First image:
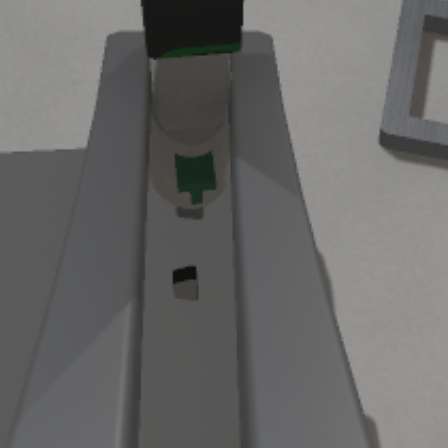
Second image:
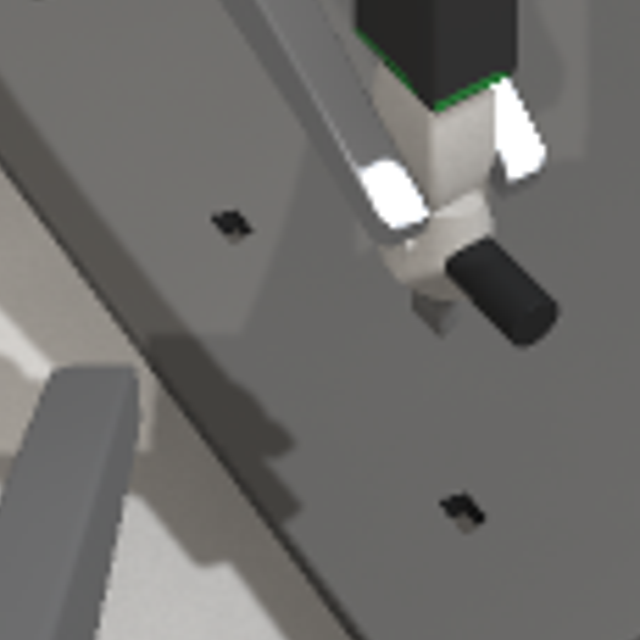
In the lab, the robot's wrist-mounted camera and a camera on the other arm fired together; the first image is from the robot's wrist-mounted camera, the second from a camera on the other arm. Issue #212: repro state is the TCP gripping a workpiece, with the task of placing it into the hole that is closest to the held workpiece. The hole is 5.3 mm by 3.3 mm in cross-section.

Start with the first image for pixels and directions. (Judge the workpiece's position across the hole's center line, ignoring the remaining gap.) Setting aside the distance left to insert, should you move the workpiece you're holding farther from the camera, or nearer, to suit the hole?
Farther
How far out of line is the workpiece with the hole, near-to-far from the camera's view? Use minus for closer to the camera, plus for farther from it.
-4.4 mm
